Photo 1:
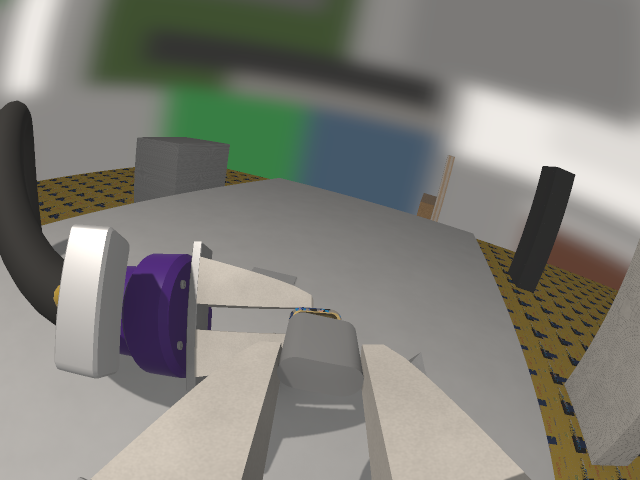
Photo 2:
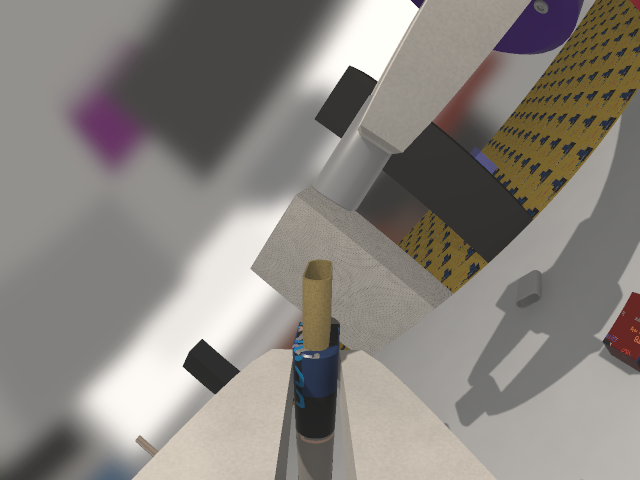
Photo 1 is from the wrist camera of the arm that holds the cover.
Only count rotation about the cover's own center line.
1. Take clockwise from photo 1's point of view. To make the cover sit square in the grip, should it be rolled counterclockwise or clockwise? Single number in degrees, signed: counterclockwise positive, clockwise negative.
12.0
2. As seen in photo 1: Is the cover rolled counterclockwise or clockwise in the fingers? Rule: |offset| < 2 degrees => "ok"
Clockwise
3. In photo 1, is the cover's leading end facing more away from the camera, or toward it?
Away
